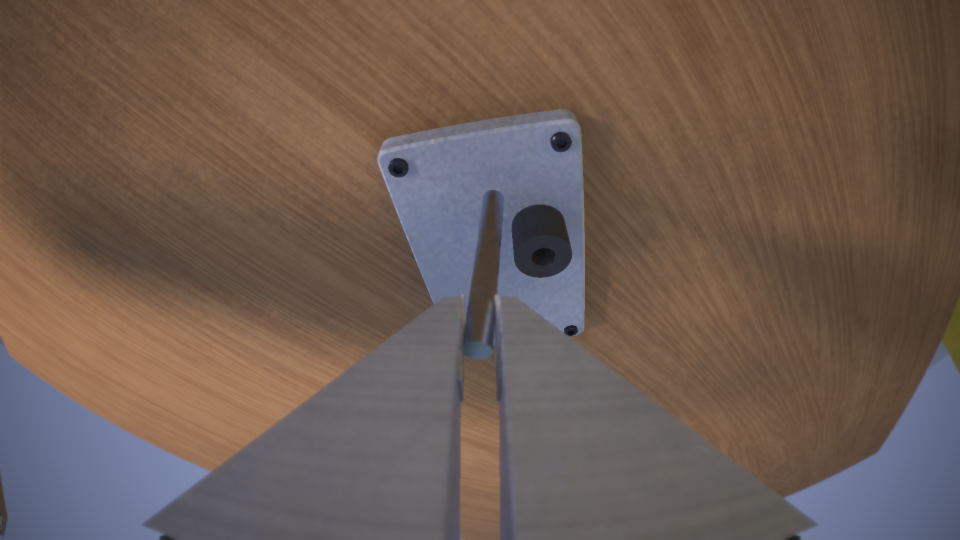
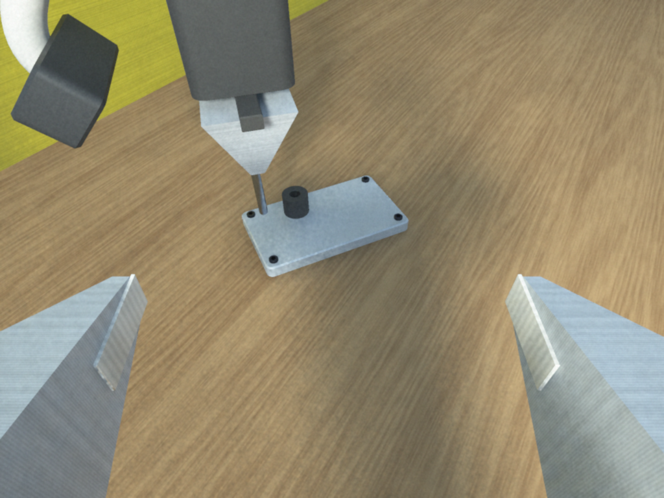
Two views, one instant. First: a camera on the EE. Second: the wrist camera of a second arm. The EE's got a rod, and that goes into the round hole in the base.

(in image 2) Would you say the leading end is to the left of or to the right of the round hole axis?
Left
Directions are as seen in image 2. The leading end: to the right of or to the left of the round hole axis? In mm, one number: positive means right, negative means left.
-19.2
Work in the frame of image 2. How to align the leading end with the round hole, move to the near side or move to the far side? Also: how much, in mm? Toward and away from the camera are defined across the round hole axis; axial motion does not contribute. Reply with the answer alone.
Far side, 15.3 mm
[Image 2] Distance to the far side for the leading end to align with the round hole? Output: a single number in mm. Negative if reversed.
15.3
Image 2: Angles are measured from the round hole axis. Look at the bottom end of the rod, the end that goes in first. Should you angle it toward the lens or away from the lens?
toward
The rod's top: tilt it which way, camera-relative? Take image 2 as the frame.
Away from the camera.
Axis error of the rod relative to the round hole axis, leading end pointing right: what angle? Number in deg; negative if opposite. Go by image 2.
1
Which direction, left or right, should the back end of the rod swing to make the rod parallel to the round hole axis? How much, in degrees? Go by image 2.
Right, 1 degree
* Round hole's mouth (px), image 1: [543, 257]
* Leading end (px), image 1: [493, 198]
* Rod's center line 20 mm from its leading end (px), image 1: [487, 257]
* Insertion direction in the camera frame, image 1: [0.00, -0.71, 0.70]
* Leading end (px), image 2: [263, 211]
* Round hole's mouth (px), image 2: [294, 193]
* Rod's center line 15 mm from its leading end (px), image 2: [259, 192]
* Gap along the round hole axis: 2.0 mm
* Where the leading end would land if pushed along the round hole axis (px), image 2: [264, 214]
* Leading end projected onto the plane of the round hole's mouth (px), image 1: [493, 193]
